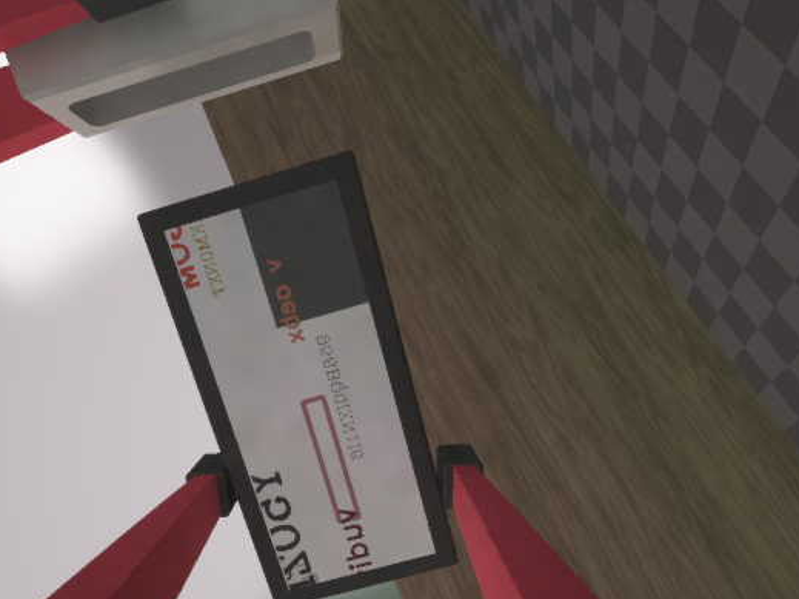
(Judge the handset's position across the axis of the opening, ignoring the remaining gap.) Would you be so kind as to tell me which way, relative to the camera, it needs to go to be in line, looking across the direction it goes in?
Toward the camera
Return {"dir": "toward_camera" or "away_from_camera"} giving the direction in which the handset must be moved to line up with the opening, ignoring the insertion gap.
{"dir": "toward_camera"}
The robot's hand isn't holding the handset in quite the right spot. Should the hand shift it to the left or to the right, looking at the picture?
It should shift it to the left.
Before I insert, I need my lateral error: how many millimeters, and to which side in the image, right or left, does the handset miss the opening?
4.0 mm, right
